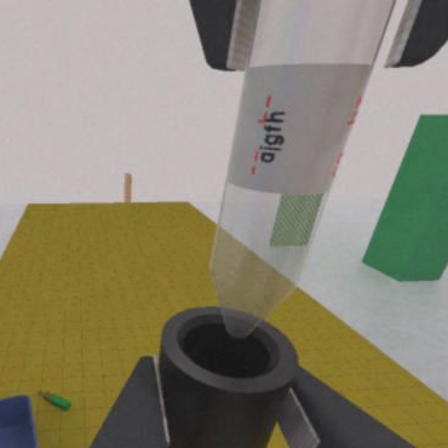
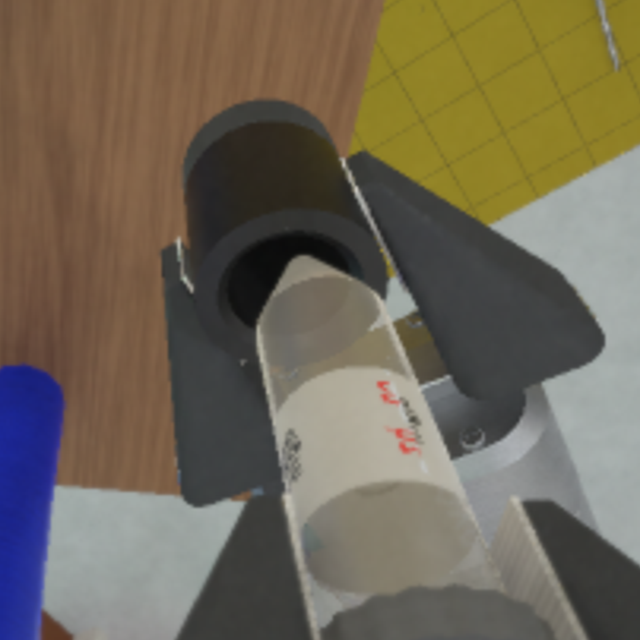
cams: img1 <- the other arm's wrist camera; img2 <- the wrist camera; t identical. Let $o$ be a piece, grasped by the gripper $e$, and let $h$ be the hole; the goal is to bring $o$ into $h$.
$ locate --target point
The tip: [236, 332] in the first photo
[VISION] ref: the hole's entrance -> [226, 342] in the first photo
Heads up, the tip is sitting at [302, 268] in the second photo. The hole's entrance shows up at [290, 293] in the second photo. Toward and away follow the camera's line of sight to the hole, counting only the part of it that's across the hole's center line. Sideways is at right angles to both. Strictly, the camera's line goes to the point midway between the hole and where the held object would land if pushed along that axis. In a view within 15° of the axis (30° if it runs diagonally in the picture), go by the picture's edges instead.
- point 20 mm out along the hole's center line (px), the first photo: [241, 277]
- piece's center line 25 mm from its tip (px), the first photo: [258, 251]
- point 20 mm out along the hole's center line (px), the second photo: [307, 361]
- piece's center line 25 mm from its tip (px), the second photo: [328, 353]
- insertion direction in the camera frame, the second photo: [0.04, -0.58, 0.81]
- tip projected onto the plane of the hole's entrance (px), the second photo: [302, 267]
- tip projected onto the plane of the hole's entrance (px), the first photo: [236, 332]
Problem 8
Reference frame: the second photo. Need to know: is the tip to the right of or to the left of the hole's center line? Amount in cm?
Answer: 0.33 cm right
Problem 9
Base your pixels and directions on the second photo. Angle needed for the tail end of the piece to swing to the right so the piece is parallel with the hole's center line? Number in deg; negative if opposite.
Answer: 0
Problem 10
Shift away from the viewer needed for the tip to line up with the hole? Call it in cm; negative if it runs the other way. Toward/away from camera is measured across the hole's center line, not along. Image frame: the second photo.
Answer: 0.49
